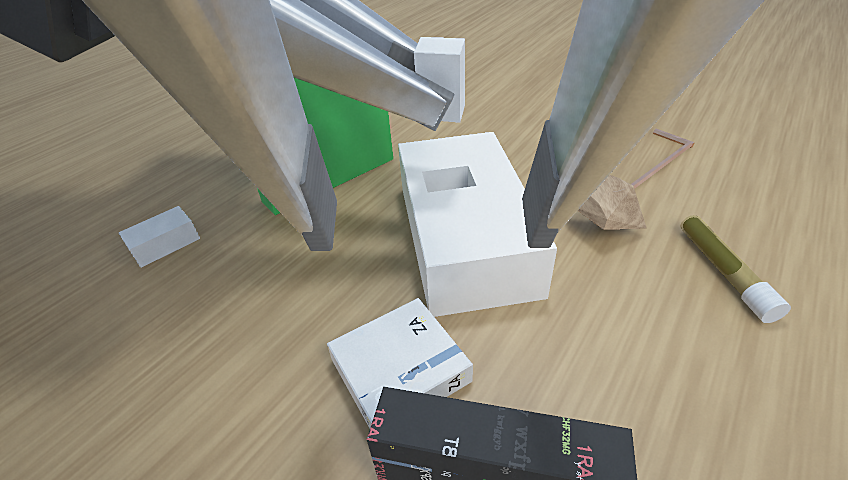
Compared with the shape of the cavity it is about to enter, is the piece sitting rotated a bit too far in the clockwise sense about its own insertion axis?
Yes
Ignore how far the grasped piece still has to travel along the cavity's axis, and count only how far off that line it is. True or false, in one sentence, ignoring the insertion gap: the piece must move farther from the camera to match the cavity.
False, it must not move farther from the camera.
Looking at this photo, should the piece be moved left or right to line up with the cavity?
It should be moved right.
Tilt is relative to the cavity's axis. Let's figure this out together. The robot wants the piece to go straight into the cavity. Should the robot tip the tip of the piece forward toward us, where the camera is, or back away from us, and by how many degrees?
Forward toward us, 8 degrees.
